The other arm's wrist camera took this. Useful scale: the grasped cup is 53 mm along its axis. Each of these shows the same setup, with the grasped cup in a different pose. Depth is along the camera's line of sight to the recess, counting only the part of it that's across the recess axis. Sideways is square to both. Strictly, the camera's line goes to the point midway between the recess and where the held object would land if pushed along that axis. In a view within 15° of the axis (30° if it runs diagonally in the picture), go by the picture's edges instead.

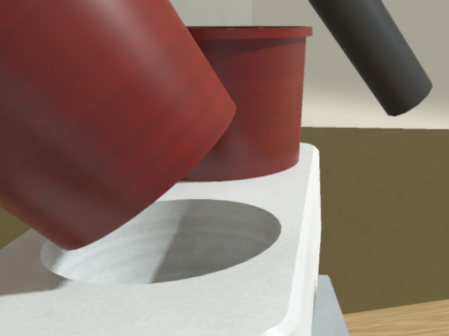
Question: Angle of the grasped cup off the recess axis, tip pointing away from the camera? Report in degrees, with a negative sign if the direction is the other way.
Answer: +1
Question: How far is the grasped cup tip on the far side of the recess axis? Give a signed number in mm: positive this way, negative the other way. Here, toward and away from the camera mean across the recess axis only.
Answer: -2.7
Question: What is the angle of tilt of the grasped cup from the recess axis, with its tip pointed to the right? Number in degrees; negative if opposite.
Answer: +34
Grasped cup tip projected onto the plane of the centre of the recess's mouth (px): (159, 240)

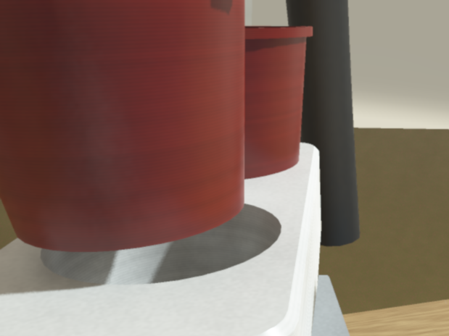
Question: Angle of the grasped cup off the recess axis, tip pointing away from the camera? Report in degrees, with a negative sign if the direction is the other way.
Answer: 0
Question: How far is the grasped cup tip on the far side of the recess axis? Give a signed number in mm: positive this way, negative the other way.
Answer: -1.7
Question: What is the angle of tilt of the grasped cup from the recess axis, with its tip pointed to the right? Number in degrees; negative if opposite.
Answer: +1
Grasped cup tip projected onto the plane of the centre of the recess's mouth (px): (142, 240)

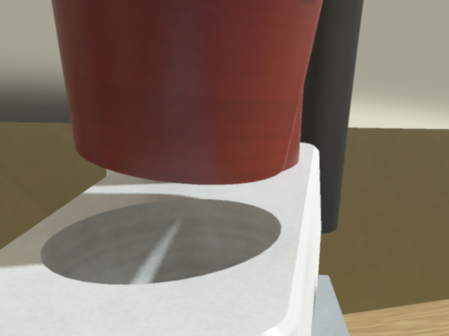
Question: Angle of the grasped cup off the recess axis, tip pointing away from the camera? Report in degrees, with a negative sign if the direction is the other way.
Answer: +4
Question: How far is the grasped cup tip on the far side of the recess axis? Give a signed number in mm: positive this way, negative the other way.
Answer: +5.7
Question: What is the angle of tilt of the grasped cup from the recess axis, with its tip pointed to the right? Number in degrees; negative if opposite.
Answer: -9
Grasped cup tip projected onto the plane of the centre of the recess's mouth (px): (195, 219)

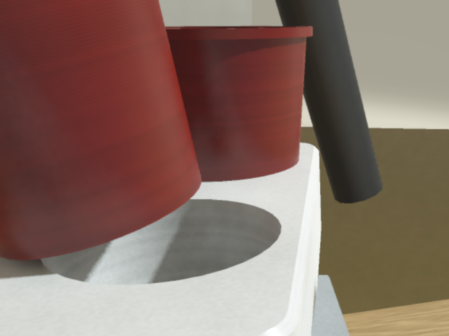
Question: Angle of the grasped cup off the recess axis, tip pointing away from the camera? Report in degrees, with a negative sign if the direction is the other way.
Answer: 0
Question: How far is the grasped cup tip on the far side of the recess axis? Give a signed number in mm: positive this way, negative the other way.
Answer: +5.4
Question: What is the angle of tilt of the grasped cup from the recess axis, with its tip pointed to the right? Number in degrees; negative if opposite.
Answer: +12
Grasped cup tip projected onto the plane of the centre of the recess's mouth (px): (106, 231)

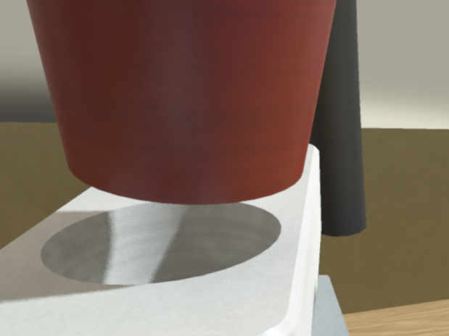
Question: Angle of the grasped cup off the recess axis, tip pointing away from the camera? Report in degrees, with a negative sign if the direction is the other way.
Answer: +6
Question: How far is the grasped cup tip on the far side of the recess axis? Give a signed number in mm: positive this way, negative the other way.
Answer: -5.6
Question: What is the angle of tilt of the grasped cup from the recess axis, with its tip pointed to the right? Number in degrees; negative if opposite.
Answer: -6
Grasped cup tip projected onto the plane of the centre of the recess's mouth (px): (202, 241)

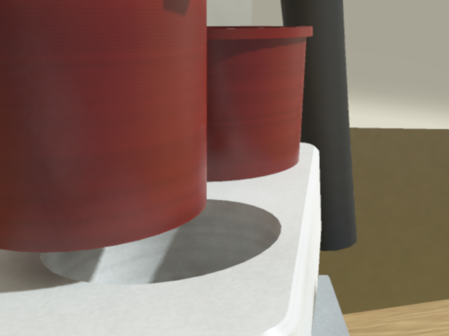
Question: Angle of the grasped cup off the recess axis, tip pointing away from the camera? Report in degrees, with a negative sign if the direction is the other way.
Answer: +1
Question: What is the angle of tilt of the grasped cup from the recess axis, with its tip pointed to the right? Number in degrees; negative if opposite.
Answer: 0
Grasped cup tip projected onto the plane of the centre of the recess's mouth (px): (103, 241)

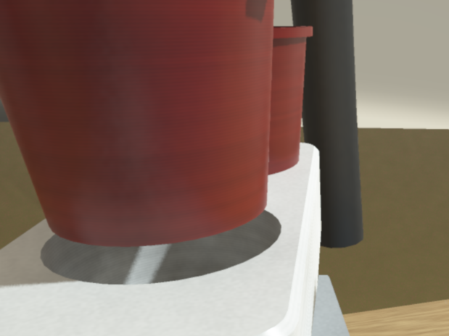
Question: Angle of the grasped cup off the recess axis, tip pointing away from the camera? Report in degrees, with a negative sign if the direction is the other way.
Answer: 0
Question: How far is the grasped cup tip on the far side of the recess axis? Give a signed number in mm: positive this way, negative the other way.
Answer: 0.0
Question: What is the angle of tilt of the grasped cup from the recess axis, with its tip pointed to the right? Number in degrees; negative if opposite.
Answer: 0
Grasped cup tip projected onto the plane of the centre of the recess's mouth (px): (167, 233)
